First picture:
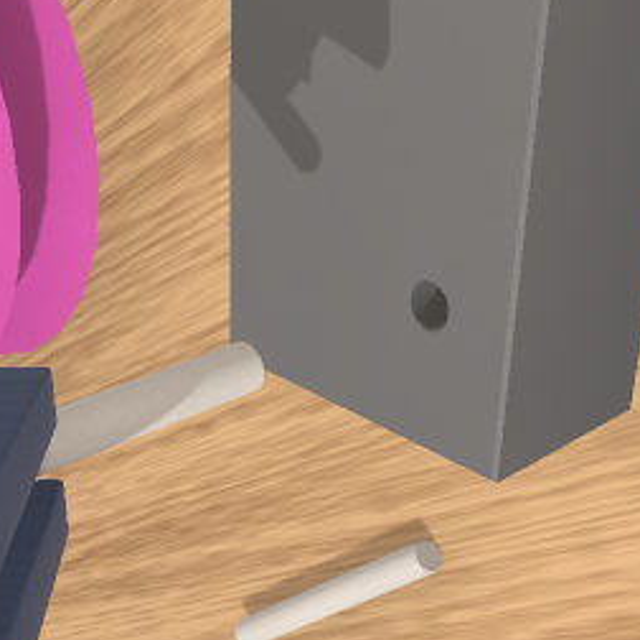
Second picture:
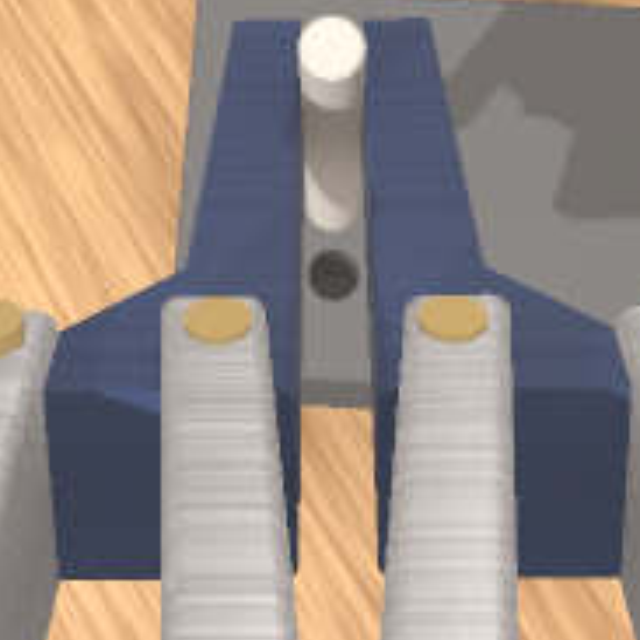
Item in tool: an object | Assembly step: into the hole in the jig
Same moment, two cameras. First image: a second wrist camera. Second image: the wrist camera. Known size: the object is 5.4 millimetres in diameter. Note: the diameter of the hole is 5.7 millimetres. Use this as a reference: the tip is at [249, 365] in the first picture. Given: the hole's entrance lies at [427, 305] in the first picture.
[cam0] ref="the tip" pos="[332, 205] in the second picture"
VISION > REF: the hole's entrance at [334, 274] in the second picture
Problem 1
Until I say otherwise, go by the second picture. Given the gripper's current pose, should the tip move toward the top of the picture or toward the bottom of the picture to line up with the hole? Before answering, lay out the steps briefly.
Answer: Tip at [332, 205], hole at [334, 274]
Gap along the axis ≈ 25.1 mm
Pushed straight in, it lands at [333, 250]
Its miss has a component of 23.6 px toward the top of the picture
Scale that way ≈ 8.77 px/mm
Offset = 23.6 / 8.77 = 2.7 mm
=> Down

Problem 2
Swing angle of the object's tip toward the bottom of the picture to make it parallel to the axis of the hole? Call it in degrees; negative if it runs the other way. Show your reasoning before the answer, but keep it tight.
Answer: Tip at [332, 205]
50 mm back along its center line: [332, 60]
If it were straight, that would be at [330, 77]
The difference has a component of 16.7 px toward the top of the picture
At about 12.13 px/mm, that's 16.7 / 12.13 = 1.4 mm
Its back end leans asin(1.4 / 50) = 2° that way, so its tip points toward the bottom of the picture
=> -2
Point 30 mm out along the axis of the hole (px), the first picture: [231, 386]
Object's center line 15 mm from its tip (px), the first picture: [133, 409]
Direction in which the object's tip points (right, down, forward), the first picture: [0.73, -0.31, 0.61]
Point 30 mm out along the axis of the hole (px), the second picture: [333, 222]
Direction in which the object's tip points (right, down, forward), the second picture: [0.03, 0.38, 0.92]
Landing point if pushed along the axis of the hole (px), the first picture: [410, 300]

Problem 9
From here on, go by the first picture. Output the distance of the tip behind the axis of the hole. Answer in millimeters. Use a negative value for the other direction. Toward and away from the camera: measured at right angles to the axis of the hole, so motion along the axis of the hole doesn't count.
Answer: 2.3
